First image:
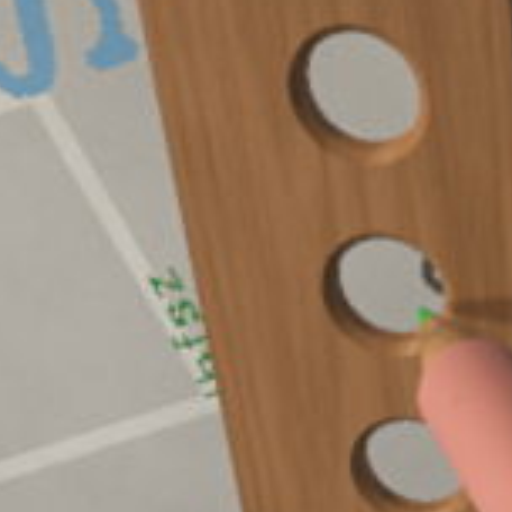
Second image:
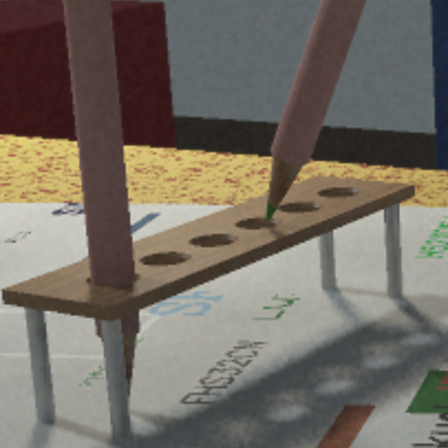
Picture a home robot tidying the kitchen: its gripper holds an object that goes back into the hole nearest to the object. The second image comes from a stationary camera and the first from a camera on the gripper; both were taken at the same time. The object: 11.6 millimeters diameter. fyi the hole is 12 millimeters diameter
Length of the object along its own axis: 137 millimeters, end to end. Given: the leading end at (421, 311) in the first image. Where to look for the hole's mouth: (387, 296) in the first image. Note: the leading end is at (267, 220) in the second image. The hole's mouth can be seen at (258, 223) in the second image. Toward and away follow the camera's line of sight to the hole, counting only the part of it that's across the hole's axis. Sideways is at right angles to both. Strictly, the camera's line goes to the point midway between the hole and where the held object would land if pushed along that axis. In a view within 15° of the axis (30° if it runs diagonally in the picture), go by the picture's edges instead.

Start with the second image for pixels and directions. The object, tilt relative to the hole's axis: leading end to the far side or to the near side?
Far side
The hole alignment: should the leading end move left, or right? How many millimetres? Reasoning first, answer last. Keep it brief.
Leading end at (267, 220), hole at (258, 223)
Gap along the axis ≈ 1.6 mm
Pushed straight in, it lands at (267, 225)
Its miss has a component of 8.7 px right
Scale that way ≈ 3.41 px/mm
Offset = 8.7 / 3.41 = 2.6 mm
Final answer: Left, 2.6 mm
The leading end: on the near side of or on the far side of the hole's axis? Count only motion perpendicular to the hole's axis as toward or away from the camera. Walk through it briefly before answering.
The second image: leading end at (267, 220), hole at (258, 223)
The first image: leading end at (421, 311), hole at (387, 296)
Let g be the gap along the axis, d the offset away from the second image's camera, and s the offset to the right in the second image
s ≈ 2.6 mm
In the second image it looks 0.8 mm out along the axis: 0.97 g + 0.24 d = 0.8
In the first image it looks 3.9 mm across the axis (right is positive): -0.92 d + 0.38 s = 3.9
Solving: g = 1.6 mm, d = -3.2 mm
Final answer: Near side
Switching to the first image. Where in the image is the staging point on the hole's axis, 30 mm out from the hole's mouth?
(324, 425)
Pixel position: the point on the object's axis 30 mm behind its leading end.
(496, 426)
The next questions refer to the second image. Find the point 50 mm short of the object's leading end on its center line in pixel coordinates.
(320, 68)
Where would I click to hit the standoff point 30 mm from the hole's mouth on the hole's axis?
(252, 122)
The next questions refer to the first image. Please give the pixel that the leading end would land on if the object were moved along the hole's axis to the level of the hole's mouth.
(424, 305)
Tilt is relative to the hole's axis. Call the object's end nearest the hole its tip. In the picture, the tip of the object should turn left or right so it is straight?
right
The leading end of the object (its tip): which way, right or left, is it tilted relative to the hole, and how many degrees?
Left, 21°
